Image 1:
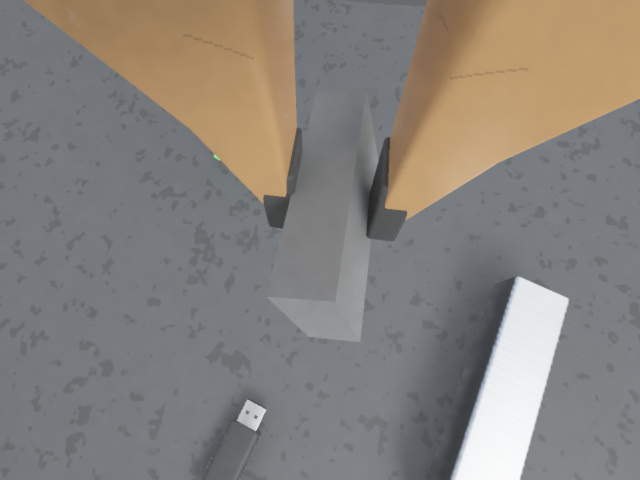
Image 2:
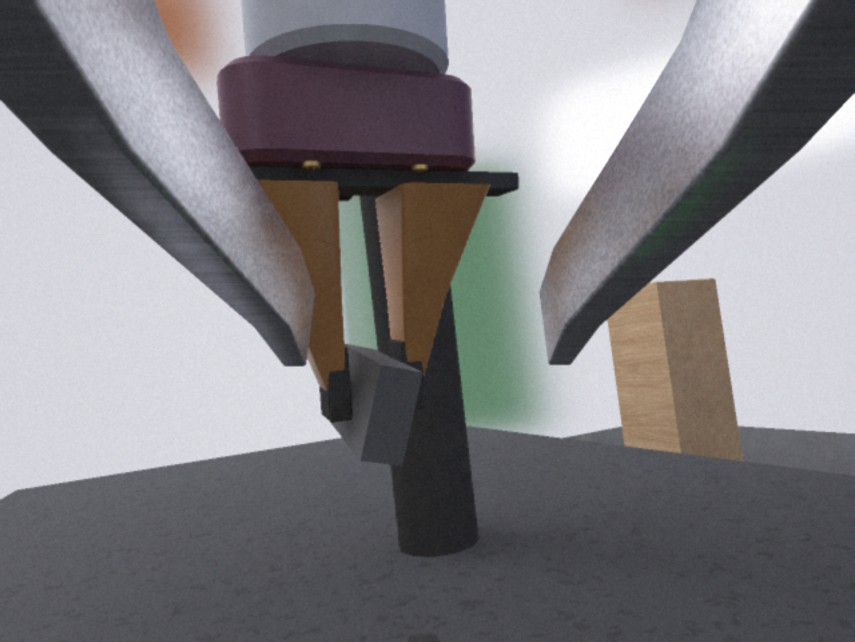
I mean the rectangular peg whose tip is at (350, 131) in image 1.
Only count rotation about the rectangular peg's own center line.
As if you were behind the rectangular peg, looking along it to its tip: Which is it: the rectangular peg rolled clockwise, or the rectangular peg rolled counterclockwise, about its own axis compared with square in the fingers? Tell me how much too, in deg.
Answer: 16° counterclockwise
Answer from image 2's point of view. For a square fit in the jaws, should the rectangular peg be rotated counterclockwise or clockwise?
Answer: counterclockwise
